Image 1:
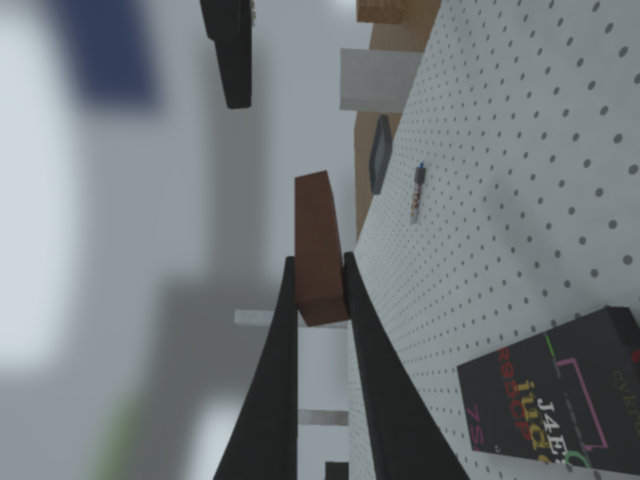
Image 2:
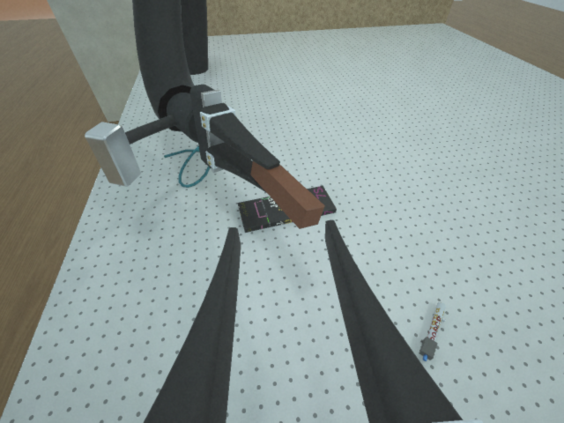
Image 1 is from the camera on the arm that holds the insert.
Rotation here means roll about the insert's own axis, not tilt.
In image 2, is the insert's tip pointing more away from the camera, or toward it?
Toward
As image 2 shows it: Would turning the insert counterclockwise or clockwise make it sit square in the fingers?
Counterclockwise
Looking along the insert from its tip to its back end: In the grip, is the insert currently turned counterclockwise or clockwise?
Clockwise
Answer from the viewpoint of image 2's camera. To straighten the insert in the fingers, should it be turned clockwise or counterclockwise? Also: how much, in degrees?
Counterclockwise, 10°
